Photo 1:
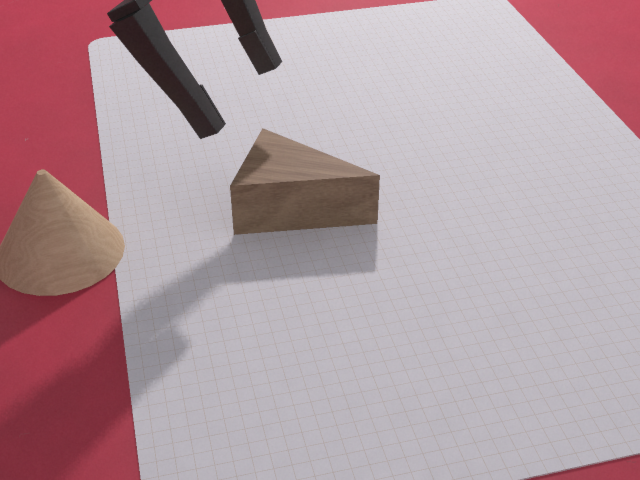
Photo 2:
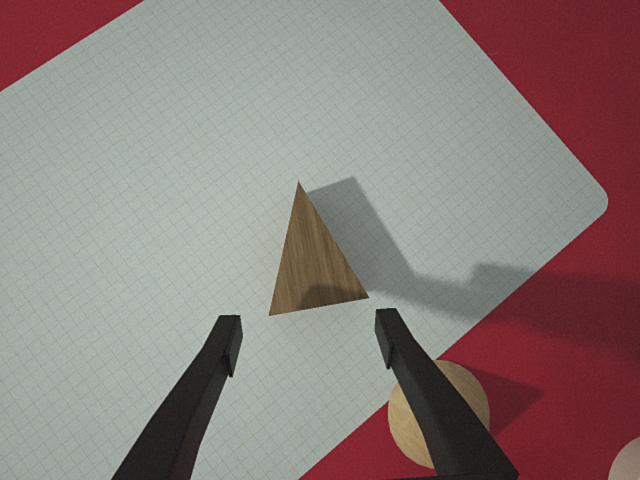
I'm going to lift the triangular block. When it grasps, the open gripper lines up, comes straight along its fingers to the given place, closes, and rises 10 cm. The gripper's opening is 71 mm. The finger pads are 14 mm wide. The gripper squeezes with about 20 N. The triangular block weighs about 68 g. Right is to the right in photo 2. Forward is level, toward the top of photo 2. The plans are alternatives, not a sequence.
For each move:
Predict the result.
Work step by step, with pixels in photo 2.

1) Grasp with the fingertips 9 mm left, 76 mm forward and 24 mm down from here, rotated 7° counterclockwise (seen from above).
Open fingertips: [238, 202] and [349, 187]
Their height above the table: 52 mm
Way in: clear.
Between the pads: nothing. They close 11 mm short of it.
Answer: The fingers miss it, and close on air.

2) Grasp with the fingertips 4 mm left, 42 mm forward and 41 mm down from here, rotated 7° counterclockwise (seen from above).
Open fingertips: [251, 257] and [354, 241]
Their height above the table: 34 mm
Way in: clear.
The fingers overlap it by 9 mm from their tips.
Width at the pads: 44 mm
Once gripped, the pads press on it about 25° from head-on.
Weight: about 68 g
Center of mass: [311, 264]
The pads can hold that.
Answer: It's held firmly, and lifts cleanly.

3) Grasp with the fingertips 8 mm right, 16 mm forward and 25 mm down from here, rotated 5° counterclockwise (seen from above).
Open fingertips: [263, 296] and [377, 282]
Their height above the table: 50 mm
Way in: clear.
Between the pads: nothing. They close 10 mm short of it.
Answer: The fingers miss it, and close on air.

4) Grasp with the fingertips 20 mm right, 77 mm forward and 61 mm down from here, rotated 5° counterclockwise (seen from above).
Open fingertips: [289, 211] and [381, 200]
Their height above the table: 14 mm
Way in: a finger hits the triangular block at [287, 236].
Answer: A finger hits the triangular block on the way in.

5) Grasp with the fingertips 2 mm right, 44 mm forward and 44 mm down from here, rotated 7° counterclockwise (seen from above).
Open fingertips: [260, 254] and [362, 239]
Their height above the table: 32 mm
Way in: clear.
The fingers overlap it by 12 mm from their tips.
Width at the pads: 44 mm
Once gripped, the pads press on it about 25° from head-on.
Weight: about 68 g
Center of mass: [311, 264]
The pads can hold that.
Answer: It's held firmly, and lifts cleanly.
